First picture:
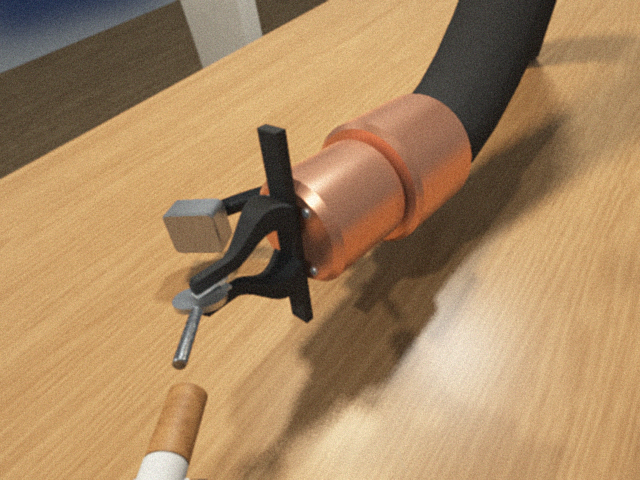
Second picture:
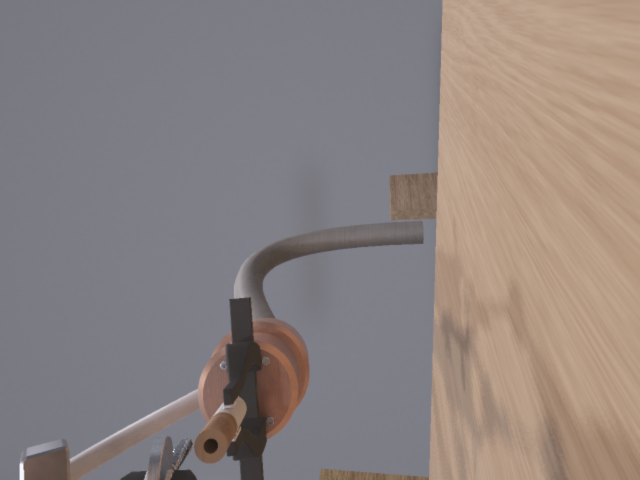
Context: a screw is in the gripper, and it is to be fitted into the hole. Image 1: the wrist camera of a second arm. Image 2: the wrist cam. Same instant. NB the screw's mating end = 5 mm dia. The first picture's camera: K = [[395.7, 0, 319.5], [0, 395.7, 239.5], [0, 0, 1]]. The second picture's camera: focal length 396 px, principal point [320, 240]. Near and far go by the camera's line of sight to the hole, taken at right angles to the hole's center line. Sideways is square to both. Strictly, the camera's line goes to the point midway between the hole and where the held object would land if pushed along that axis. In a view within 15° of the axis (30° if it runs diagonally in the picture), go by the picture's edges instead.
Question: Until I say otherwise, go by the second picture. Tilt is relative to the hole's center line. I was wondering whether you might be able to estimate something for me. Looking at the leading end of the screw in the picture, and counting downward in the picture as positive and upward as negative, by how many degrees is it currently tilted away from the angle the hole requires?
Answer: +5°
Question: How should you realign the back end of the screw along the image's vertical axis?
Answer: Tilt it down
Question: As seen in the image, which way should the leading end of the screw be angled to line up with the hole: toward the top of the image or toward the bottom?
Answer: top
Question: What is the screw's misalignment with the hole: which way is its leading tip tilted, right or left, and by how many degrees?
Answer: Left, 5 degrees
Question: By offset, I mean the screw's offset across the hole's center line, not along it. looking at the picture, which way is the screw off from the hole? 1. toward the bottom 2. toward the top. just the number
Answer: 2
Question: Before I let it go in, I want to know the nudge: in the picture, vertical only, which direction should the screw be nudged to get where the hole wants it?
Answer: Down
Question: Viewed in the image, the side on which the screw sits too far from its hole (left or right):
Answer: Left
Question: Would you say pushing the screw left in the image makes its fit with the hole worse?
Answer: Yes
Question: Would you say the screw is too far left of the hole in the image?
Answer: Yes
